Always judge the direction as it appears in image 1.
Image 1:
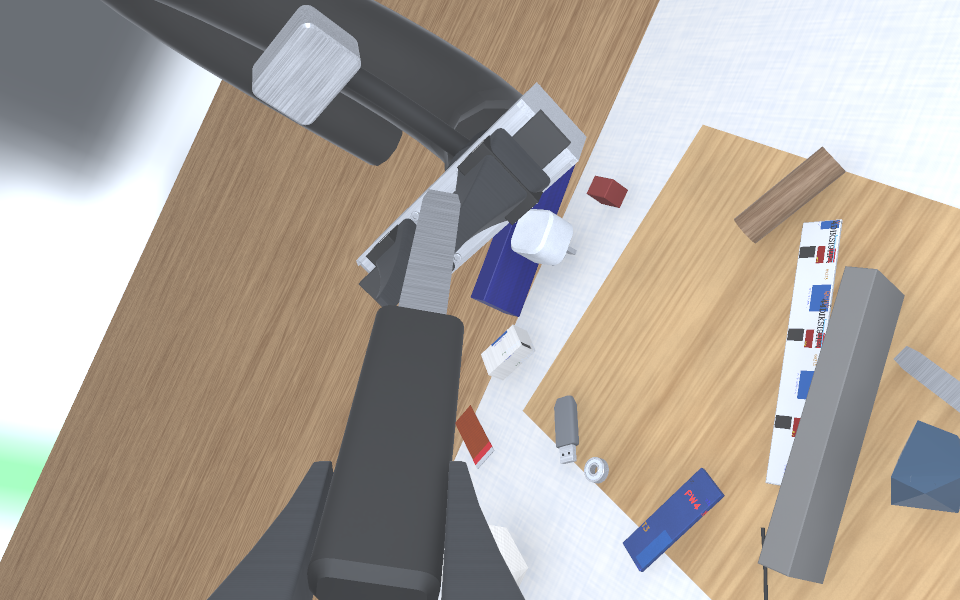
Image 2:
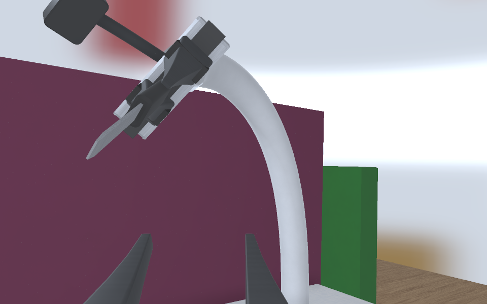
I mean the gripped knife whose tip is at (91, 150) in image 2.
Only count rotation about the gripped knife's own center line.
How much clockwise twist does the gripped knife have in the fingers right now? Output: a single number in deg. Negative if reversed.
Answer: 10.5
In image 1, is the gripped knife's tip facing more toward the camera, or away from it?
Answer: away
